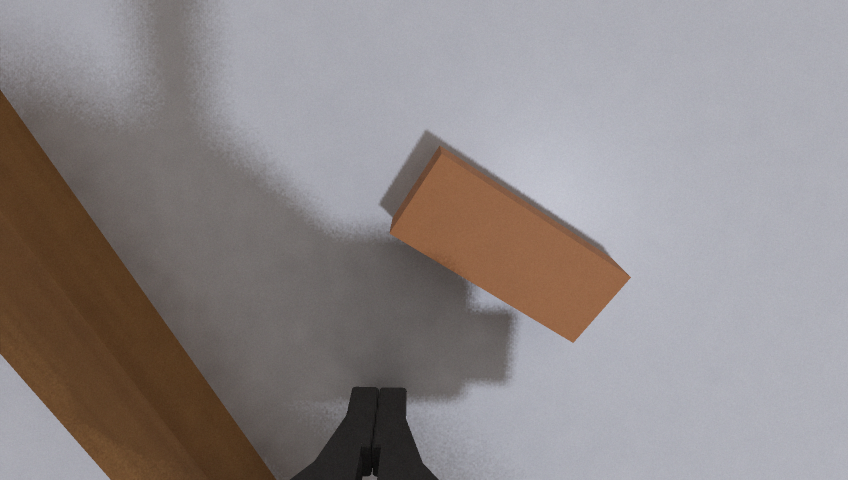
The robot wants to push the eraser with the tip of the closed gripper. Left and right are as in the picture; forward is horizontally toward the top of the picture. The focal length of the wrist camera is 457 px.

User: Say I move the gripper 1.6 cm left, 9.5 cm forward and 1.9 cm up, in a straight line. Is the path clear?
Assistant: Yes

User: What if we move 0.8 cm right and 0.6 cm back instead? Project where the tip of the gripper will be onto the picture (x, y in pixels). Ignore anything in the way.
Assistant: (407, 416)

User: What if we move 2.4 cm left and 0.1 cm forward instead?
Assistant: (297, 397)
